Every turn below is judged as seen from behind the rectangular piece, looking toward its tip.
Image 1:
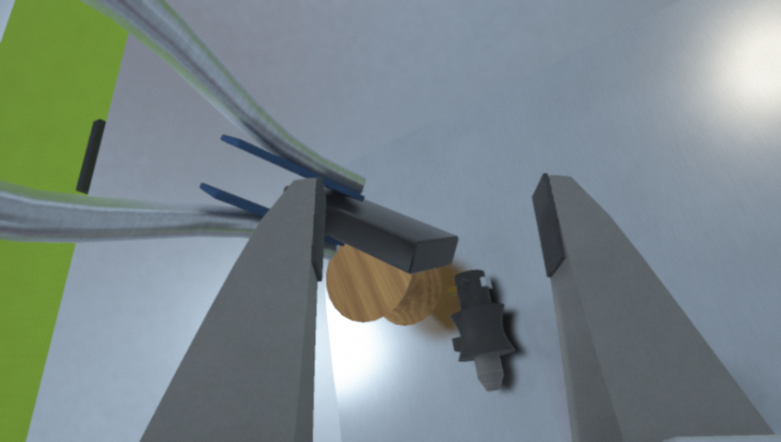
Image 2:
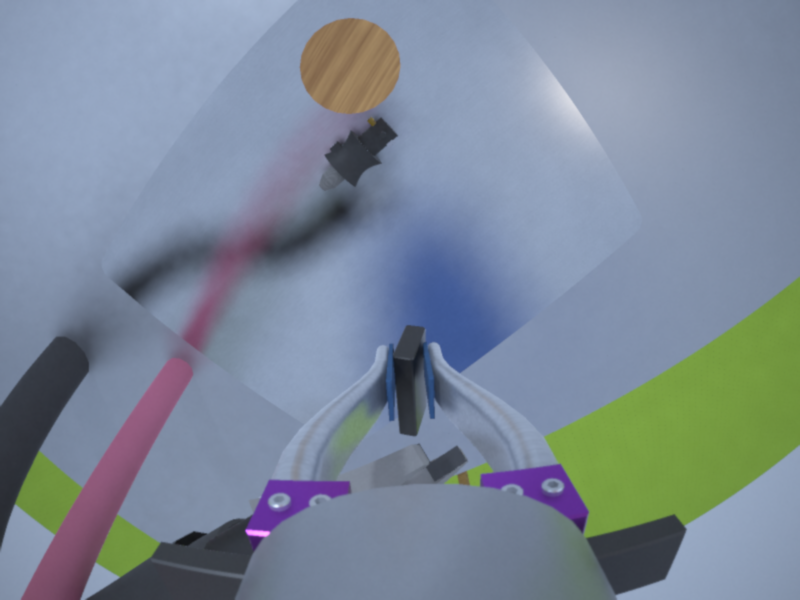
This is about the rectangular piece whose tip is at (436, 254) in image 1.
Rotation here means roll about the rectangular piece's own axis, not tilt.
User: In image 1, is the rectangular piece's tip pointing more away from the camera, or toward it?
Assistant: Toward
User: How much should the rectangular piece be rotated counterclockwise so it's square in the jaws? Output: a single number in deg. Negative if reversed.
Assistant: +17
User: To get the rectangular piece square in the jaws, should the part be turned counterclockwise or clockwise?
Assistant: Counterclockwise
